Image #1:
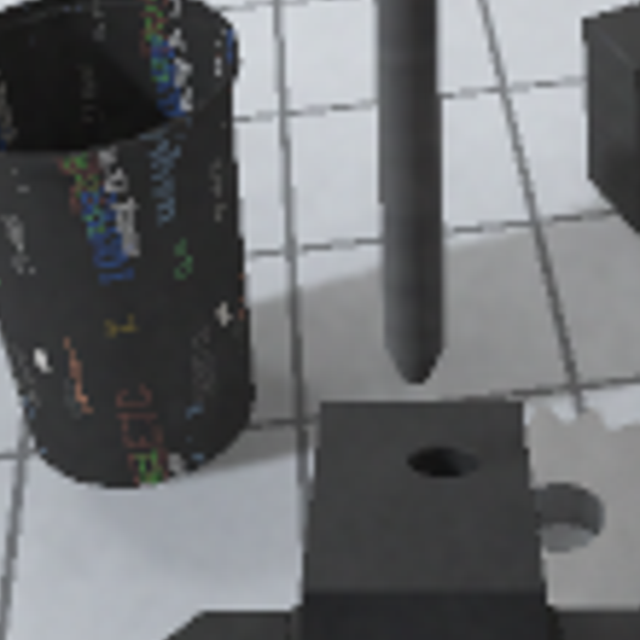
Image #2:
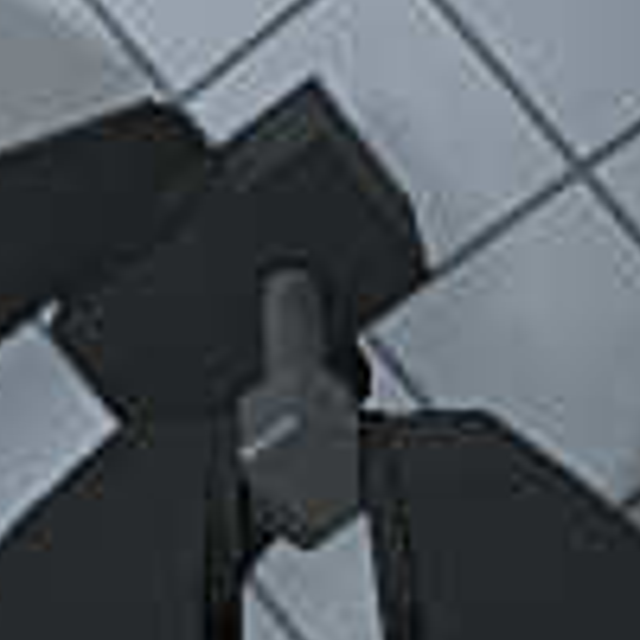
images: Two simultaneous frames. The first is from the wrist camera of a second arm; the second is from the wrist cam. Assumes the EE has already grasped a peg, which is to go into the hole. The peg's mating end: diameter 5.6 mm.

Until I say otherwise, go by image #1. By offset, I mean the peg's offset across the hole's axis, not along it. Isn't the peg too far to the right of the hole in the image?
No
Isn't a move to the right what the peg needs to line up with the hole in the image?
Yes
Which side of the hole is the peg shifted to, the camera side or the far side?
The far side, 1.8 mm.
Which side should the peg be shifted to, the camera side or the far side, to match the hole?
The camera side, 1.8 mm.
